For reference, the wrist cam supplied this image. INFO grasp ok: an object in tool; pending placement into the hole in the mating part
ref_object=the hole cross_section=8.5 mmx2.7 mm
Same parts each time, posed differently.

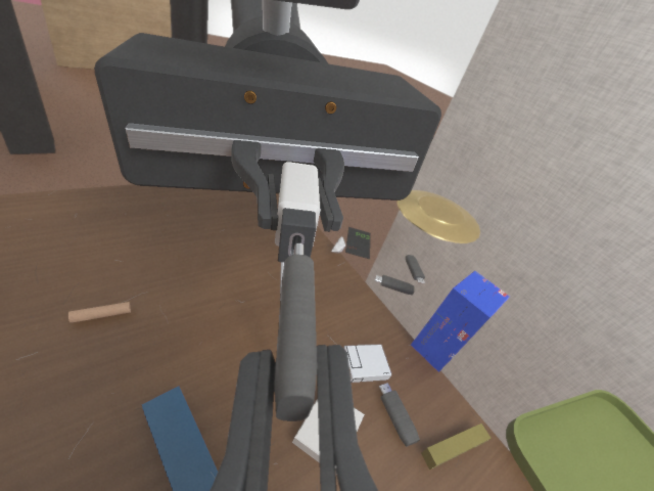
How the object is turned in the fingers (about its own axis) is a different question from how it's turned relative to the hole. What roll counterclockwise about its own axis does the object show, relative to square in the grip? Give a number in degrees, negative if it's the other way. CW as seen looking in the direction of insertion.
-14.9

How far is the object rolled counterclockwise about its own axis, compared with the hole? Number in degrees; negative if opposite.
-0.5
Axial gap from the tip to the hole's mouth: 8.3 mm

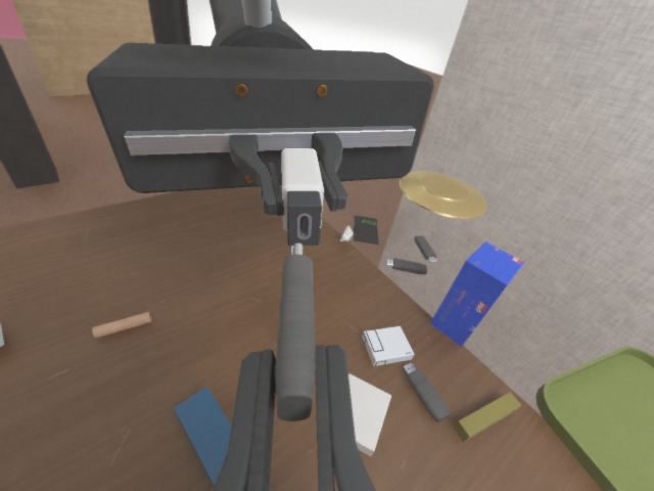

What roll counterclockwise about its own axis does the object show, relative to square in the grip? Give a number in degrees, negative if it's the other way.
-9.8

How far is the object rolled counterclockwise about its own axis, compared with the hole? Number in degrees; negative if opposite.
-1.5
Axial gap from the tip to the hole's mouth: 12.4 mm

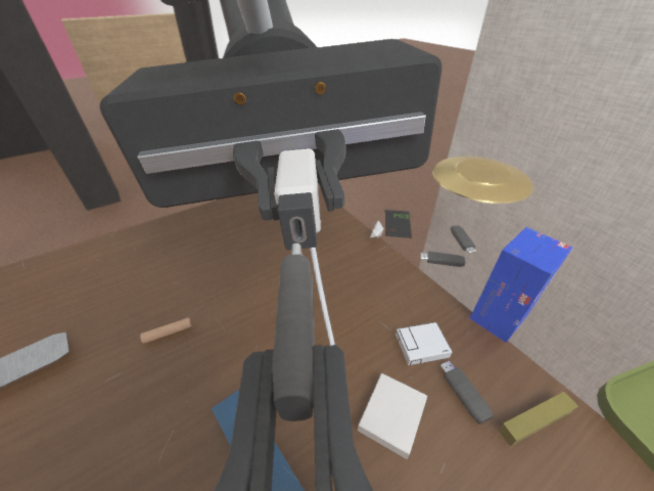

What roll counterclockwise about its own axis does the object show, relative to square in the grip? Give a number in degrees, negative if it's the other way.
0.0

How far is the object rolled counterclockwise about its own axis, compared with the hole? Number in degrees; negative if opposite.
0.0
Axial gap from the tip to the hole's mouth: 10.8 mm

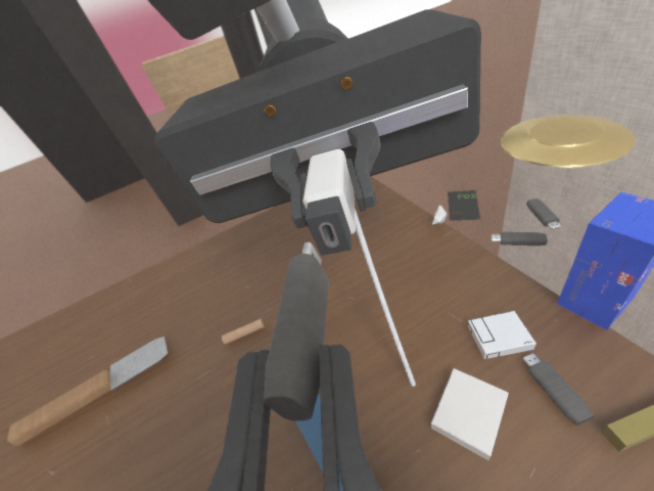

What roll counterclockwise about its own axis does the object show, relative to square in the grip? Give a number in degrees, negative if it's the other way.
20.0

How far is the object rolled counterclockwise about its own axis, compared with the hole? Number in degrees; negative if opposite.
7.0
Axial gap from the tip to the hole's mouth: 9.4 mm

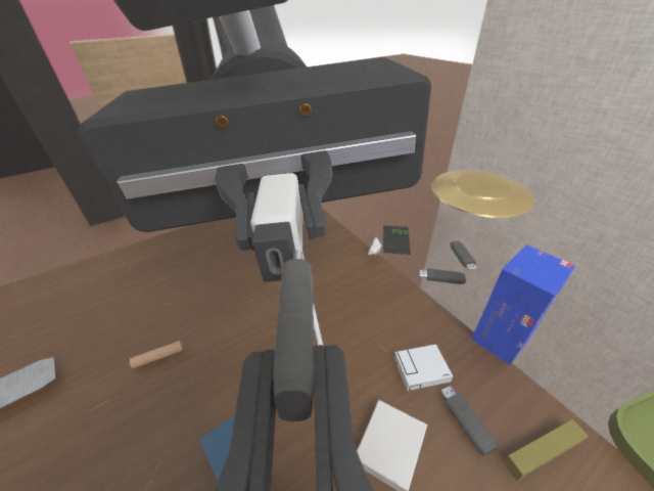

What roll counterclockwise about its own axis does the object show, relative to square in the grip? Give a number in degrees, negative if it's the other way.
-3.1

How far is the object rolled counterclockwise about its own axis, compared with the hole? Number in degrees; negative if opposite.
-3.9
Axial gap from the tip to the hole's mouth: 0.3 mm

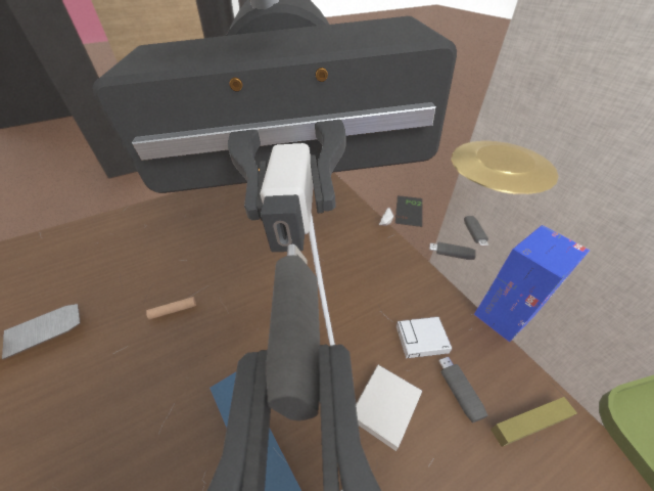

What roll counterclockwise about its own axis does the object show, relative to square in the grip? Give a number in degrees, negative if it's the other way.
22.8

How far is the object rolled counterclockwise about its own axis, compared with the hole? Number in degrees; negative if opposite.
22.8
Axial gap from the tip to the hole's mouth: 7.0 mm

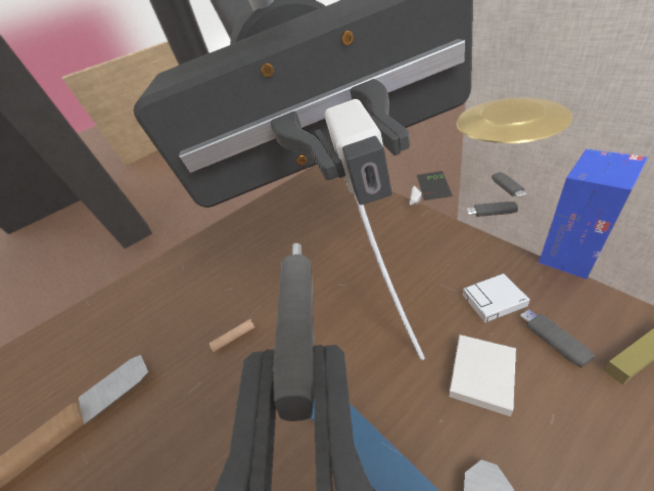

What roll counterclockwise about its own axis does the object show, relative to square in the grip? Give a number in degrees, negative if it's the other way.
-2.1

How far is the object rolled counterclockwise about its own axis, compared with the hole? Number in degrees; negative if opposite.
-14.4
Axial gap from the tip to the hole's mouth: 11.0 mm

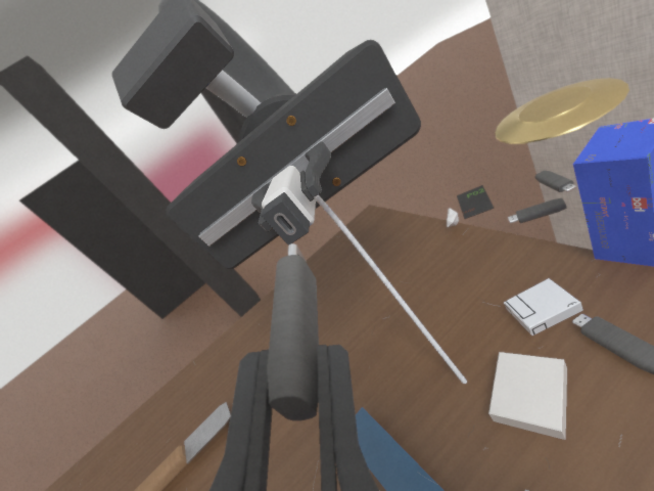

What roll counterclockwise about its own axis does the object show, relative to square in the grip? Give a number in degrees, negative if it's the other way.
17.0

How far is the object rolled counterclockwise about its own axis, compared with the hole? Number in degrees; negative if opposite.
-14.6
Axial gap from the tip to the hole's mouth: 28.7 mm
